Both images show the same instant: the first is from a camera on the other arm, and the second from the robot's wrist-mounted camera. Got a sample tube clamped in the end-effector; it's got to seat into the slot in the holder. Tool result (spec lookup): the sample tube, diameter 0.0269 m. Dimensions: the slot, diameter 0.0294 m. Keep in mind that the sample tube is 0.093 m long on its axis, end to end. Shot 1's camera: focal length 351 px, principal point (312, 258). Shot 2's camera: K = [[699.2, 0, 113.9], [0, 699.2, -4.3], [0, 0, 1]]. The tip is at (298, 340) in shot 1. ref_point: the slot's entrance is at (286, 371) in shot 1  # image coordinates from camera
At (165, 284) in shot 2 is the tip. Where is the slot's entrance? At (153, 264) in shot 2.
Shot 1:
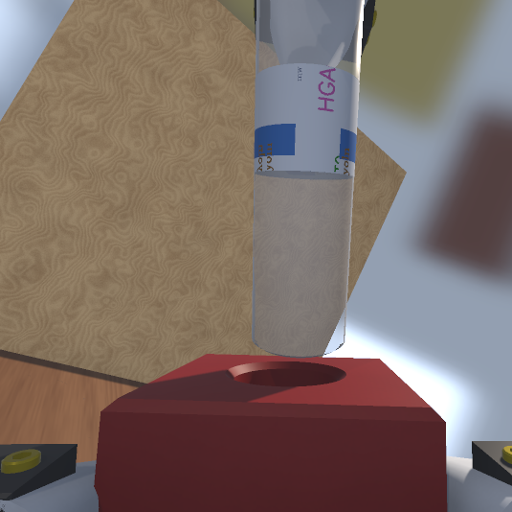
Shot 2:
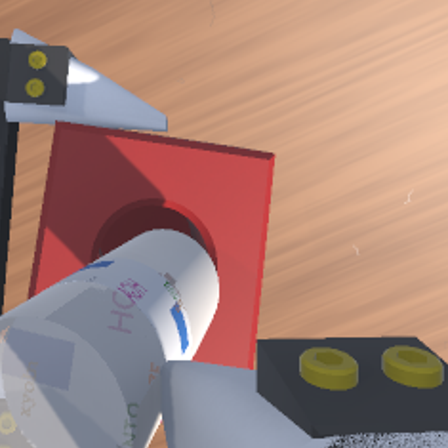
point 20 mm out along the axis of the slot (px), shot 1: (289, 299)
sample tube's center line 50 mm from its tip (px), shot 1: (304, 162)
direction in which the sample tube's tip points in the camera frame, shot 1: [-0.04, 0.99, 0.15]
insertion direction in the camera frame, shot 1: [-0.03, 0.99, -0.11]
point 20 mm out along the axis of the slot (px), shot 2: (159, 281)
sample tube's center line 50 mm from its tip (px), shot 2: (114, 338)
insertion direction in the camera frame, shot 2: [-0.01, 0.18, 0.98]
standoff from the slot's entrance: 8.5 mm
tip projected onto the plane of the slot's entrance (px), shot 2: (163, 277)
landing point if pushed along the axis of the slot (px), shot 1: (297, 370)
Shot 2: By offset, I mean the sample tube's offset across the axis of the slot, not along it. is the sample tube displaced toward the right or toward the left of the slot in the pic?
toward the right
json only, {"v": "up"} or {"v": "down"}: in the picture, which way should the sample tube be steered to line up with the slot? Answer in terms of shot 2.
{"v": "up"}
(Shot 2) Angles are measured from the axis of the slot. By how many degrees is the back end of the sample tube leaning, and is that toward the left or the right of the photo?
15°, toward the left.
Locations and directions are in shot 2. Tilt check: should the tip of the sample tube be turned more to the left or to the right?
left
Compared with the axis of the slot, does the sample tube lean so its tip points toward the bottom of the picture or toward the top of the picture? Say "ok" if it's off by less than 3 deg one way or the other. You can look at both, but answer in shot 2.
ok
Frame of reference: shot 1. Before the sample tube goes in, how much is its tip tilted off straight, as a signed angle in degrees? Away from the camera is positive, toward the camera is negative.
+15°
